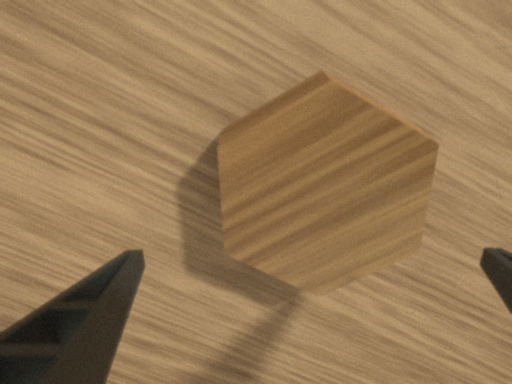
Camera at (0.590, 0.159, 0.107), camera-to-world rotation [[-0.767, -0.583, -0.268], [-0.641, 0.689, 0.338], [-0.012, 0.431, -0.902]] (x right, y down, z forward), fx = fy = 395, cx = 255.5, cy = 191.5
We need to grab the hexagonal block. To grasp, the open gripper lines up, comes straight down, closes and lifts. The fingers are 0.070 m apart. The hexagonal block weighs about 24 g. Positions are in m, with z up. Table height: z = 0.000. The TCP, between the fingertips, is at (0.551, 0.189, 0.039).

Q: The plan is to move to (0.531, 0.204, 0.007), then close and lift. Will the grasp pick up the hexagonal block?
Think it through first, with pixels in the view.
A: Open fingertips: (199, 263) and (428, 262)
Their height above the table: 0.007 m
Way in: clear.
The fingers overlap it by 0.009 m from their tips.
They meet a corner or a slope.
That's too steep for friction to hold.
Answer: No.
